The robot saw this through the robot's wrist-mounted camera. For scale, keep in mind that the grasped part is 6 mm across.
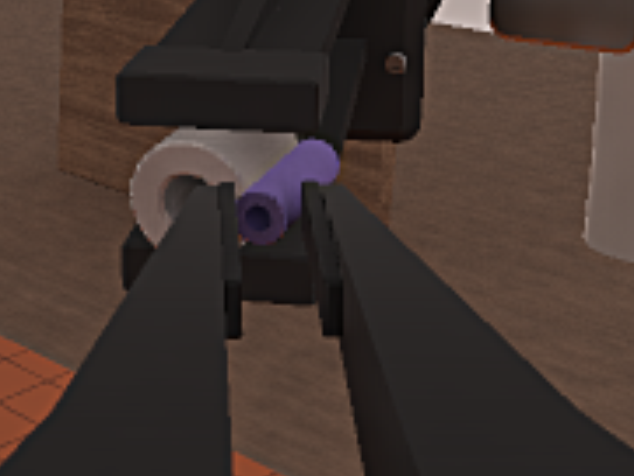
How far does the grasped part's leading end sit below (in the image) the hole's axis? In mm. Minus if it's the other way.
-8.1

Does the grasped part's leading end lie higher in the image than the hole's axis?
yes

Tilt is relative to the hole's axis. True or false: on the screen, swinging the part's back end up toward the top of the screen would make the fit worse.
True

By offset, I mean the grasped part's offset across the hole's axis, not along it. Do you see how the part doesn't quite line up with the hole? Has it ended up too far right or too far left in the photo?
It's ended up too far right.

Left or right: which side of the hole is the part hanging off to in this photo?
right
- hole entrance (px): (188, 204)
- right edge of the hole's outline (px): (216, 209)
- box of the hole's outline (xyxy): [161, 176, 216, 232]
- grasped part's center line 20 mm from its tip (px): (260, 216)
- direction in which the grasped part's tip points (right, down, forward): [0.40, -0.19, 0.90]
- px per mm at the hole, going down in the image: 7.4

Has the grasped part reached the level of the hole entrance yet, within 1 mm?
yes
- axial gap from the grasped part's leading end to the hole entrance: 0.3 mm
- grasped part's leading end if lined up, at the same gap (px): (188, 205)
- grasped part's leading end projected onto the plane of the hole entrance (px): (315, 162)
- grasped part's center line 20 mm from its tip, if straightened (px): (260, 226)
